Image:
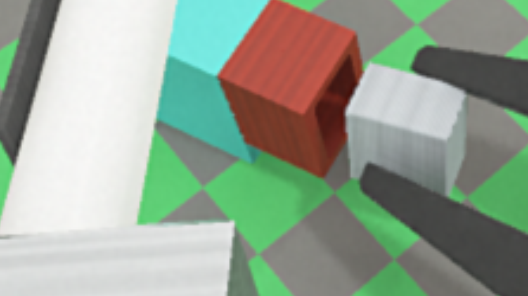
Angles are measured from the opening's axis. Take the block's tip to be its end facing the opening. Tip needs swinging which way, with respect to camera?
Away from the camera.

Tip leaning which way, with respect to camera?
Toward the camera.

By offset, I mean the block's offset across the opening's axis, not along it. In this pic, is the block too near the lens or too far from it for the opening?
Too near

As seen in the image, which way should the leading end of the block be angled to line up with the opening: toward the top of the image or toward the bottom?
top

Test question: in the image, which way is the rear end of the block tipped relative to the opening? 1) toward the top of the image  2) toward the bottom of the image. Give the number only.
1

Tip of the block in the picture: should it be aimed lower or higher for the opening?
higher
